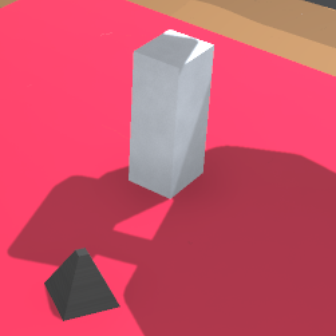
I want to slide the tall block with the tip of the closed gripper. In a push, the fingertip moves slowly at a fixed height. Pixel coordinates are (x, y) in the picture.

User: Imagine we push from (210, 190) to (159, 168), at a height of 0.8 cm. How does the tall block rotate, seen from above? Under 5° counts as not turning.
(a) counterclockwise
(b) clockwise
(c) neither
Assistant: b
